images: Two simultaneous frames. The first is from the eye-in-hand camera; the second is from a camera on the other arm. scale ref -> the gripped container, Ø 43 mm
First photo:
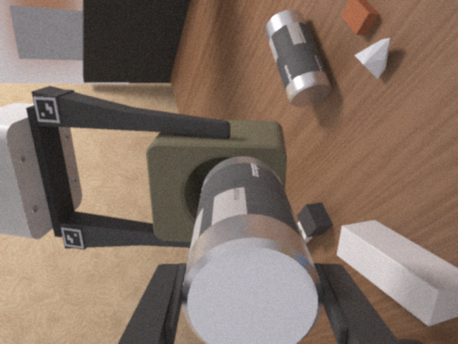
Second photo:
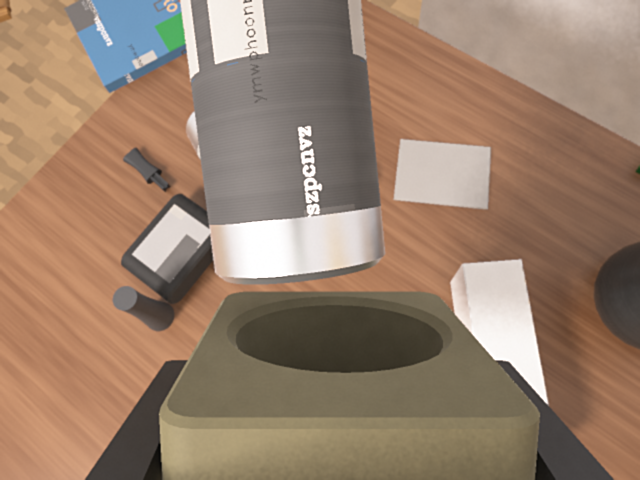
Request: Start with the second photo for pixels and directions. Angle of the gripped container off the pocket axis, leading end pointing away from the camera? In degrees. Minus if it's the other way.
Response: -5
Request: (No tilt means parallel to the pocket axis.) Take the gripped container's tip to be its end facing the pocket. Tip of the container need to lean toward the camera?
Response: No
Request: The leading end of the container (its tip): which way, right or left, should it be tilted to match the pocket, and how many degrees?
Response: Left, 6°
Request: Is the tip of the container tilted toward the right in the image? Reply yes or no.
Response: yes
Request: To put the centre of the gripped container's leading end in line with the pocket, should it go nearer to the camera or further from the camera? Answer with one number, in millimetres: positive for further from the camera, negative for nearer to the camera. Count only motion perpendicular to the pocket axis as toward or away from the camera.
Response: -9.6
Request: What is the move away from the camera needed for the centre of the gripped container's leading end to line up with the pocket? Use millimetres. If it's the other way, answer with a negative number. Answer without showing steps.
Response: -9.6
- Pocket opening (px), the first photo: (225, 198)
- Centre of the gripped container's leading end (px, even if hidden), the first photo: (242, 194)
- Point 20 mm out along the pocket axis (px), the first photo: (222, 216)
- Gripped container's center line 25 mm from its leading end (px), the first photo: (243, 213)
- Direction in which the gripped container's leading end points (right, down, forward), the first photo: [0.02, -0.30, 0.95]
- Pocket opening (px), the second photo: (338, 326)
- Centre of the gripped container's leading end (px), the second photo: (301, 269)
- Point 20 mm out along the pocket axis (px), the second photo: (339, 244)
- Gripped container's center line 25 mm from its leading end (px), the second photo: (290, 170)
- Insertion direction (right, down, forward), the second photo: [0.00, 0.98, 0.17]
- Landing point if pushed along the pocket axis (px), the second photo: (301, 314)
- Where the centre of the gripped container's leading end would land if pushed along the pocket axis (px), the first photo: (243, 184)
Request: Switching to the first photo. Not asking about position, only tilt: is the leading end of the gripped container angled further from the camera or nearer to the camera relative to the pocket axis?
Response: Further
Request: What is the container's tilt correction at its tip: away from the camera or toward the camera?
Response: The tip needs 7° toward the camera.
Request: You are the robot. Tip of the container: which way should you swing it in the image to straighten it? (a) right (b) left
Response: a
